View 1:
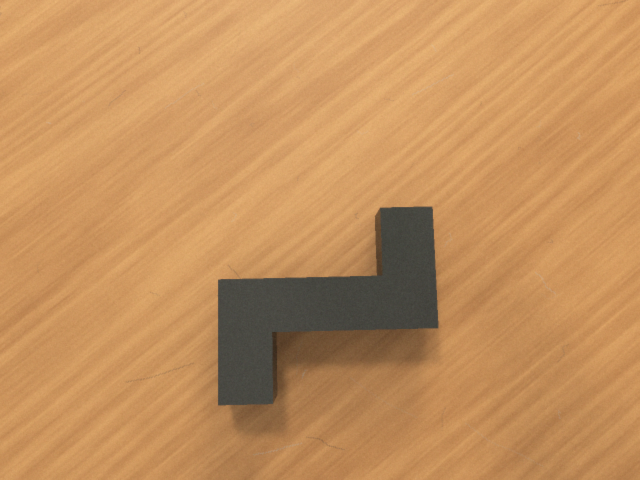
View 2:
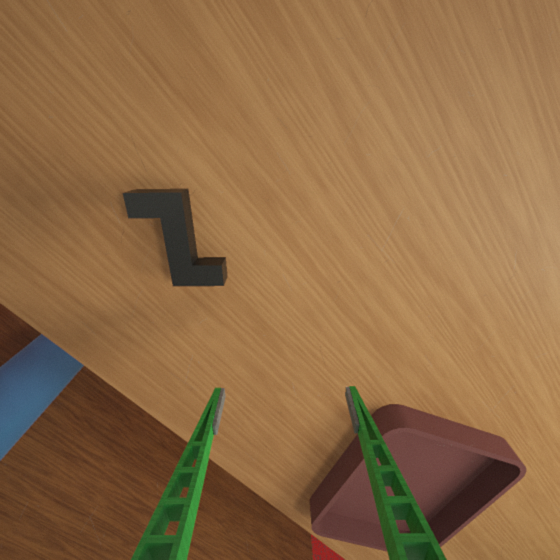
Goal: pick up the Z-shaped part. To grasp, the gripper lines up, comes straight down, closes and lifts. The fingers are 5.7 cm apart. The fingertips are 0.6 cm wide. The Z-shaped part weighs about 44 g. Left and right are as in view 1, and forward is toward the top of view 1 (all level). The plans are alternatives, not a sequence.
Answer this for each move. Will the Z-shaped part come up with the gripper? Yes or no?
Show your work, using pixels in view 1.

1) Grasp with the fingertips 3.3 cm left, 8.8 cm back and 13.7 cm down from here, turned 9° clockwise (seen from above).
Open fingertips: (318, 385) and (336, 235)
Their height above the table: 0.7 cm
Way in: clear.
The fingers overlap it by 1.2 cm from their tips.
Width at the pads: 1.9 cm
Once gripped, the pads press on it about 10° from head-on.
Weight: about 44 g
Center of mass: (327, 303), 0.1 cm horizontally from the middle of where it's gripped
The pads can hold that.
Answer: Yes

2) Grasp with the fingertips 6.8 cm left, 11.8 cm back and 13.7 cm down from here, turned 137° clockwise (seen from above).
Open fingertips: (181, 334) and (285, 446)
Their height above the table: 0.7 cm
Way in: clear.
The fingers overlap it by 1.3 cm from their tips.
They meet a corner or a slope.
That's too steep for friction to hold.
Answer: No

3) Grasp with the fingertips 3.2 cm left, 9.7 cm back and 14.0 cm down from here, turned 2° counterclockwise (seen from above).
Open fingertips: (324, 257) and (333, 407)
Their height above the table: 0.4 cm
Way in: clear.
The fingers overlap it by 1.6 cm from their tips.
Width at the pads: 1.8 cm
Once gripped, the pads press on it head-on.
Weight: about 44 g
Center of mass: (327, 303), 0.1 cm horizontally from the middle of where it's gripped
The pads can hold that.
Answer: Yes

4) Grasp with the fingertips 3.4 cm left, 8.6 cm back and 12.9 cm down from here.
Open fingertips: (323, 225) and (327, 381)
Their height above the table: 1.5 cm
Way in: clear.
The fingers overlap it by 0.5 cm from their tips.
Width at the pads: 1.8 cm
Once gripped, the pads press on it head-on.
Weight: about 44 g
Center of mass: (327, 303), 0.1 cm horizontally from the middle of where it's gripped
The pads can hold that.
Answer: Yes

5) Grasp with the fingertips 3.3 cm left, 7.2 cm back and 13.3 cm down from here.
Open fingertips: (324, 190) and (329, 341)
Their height above the table: 1.1 cm
Way in: clear.
The fingers overlap it by 0.9 cm from their tips.
Width at the pads: 1.8 cm
Once gripped, the pads press on it head-on.
Weight: about 44 g
Center of mass: (327, 303), 0.0 cm horizontally from the middle of where it's gripped
The pads can hold that.
Answer: Yes

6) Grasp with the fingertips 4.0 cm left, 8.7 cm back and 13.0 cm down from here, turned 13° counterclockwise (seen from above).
Open fingertips: (289, 231) and (326, 381)
Their height above the table: 1.4 cm
Way in: clear.
The fingers overlap it by 0.6 cm from their tips.
Width at the pads: 2.0 cm
Once gripped, the pads press on it about 10° from head-on.
Weight: about 44 g
Center of mass: (327, 303), 0.7 cm horizontally from the middle of where it's gripped
The pads can hold that.
Answer: Yes

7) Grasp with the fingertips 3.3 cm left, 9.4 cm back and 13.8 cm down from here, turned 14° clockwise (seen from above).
Open fingertips: (310, 399) and (342, 251)
Their height above the table: 0.6 cm
Way in: clear.
The fingers overlap it by 1.4 cm from their tips.
Width at the pads: 2.0 cm
Once gripped, the pads press on it about 10° from head-on.
Weight: about 44 g
Center of mass: (327, 303), 0.2 cm horizontally from the middle of where it's gripped
The pads can hold that.
Answer: Yes
